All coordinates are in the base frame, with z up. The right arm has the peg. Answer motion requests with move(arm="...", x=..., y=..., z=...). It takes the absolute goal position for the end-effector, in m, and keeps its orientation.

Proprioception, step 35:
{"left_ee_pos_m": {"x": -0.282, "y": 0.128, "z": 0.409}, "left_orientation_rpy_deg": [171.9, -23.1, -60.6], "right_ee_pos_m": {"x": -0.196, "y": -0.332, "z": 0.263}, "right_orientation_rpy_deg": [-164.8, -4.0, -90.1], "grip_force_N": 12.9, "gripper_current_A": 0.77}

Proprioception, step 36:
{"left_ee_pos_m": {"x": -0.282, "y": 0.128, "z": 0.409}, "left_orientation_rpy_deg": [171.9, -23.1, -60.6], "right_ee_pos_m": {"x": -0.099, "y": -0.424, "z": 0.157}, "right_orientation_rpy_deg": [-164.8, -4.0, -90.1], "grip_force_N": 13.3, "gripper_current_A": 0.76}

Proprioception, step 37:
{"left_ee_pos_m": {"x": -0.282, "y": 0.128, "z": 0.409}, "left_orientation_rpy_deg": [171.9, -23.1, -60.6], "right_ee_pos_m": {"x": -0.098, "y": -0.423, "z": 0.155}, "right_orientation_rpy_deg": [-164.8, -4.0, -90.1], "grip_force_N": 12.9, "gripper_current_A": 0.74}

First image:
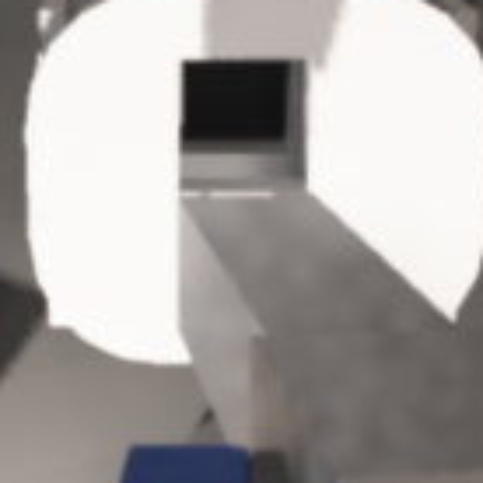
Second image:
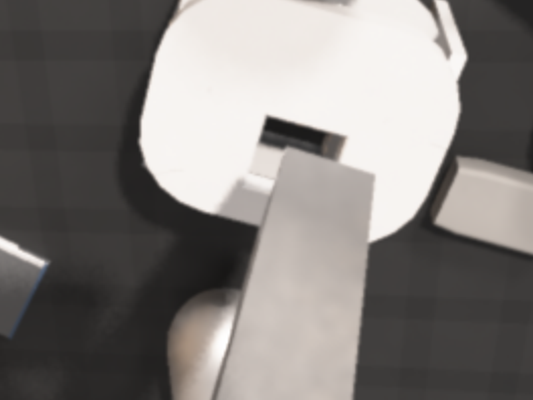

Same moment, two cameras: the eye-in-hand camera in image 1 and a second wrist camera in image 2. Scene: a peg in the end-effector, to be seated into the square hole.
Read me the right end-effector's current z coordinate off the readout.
0.155 m
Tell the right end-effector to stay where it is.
move(arm="right", x=-0.098, y=-0.423, z=0.155)
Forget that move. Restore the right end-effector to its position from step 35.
move(arm="right", x=-0.196, y=-0.332, z=0.263)
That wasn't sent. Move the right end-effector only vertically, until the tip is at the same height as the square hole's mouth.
move(arm="right", x=-0.098, y=-0.423, z=0.126)
